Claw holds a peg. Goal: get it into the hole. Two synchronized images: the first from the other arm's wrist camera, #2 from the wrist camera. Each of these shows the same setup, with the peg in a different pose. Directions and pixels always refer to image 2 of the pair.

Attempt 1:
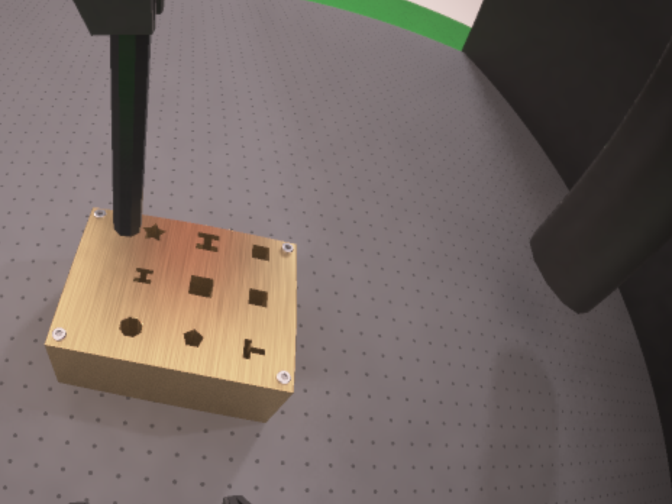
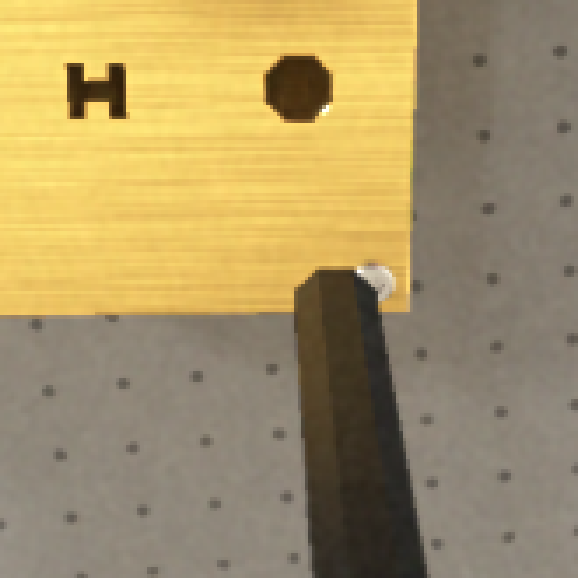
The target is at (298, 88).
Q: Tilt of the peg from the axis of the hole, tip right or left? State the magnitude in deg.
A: 0 degrees
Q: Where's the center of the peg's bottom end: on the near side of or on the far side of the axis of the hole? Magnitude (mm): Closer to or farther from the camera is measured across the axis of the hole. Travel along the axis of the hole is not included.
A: 1 mm to the far side
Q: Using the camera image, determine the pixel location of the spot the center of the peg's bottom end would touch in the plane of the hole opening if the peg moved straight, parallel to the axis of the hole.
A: (310, 96)
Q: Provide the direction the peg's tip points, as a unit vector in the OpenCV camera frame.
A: [-0.01, -0.35, 0.94]

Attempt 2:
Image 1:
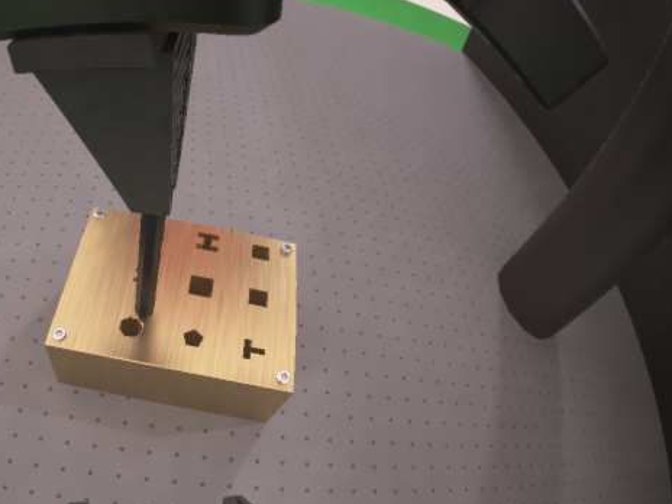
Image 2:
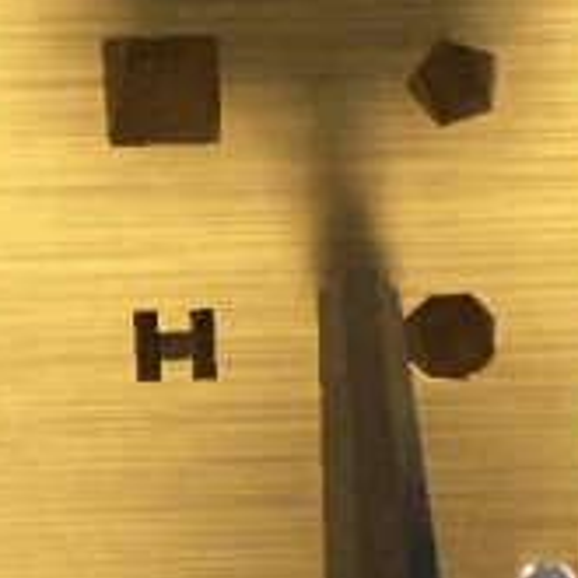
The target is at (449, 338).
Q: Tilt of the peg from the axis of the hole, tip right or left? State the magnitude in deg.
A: 1 degree right
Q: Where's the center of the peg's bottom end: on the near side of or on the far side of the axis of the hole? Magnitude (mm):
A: 6 mm to the near side
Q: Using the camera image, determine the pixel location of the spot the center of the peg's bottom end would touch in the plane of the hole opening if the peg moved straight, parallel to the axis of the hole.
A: (358, 305)
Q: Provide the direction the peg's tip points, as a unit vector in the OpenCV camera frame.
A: [0.02, -0.34, 0.94]

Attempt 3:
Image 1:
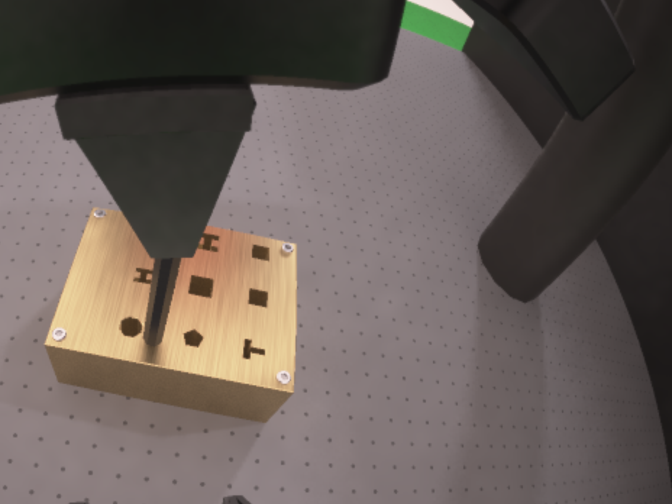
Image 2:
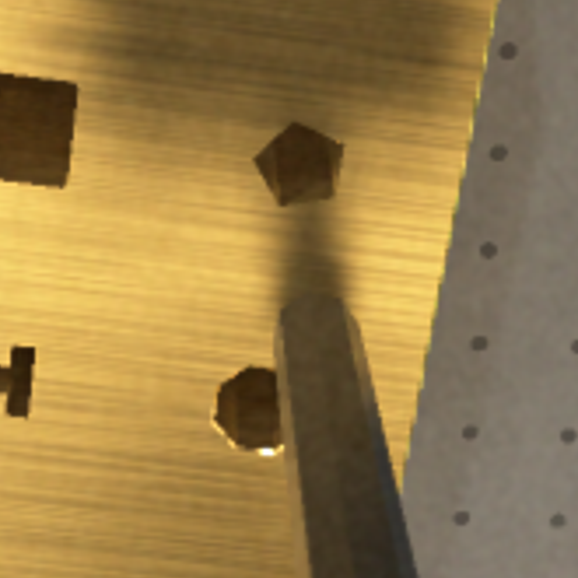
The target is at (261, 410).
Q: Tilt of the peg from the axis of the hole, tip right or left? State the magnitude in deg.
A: 1 degree left
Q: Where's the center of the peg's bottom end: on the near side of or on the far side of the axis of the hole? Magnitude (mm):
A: 9 mm to the near side
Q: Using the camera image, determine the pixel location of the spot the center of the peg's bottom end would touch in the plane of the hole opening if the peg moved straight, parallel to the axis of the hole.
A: (314, 325)
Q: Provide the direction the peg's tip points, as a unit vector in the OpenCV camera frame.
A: [-0.04, -0.30, 0.95]

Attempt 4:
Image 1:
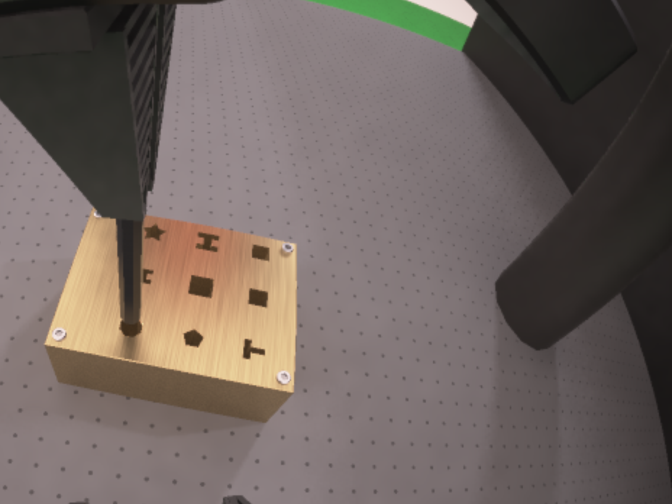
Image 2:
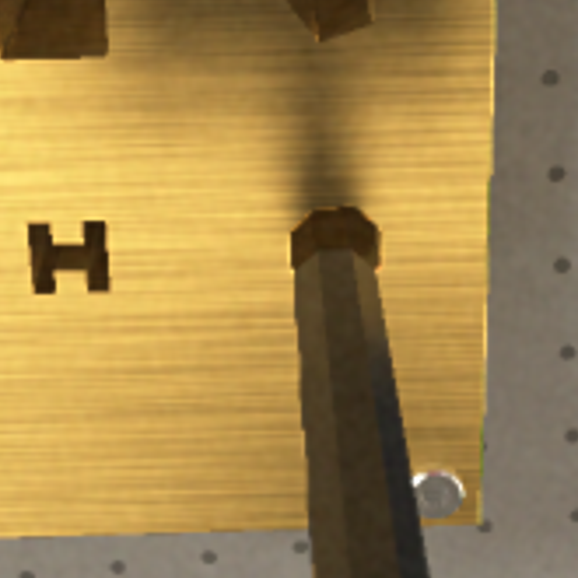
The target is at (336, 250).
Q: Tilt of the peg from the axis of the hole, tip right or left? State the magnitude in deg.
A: 0 degrees
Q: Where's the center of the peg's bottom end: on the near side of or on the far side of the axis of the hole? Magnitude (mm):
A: 0 mm
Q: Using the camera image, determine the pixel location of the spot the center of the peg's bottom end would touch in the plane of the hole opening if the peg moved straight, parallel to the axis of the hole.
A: (330, 252)
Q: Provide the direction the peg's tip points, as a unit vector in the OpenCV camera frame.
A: [-0.01, -0.37, 0.93]
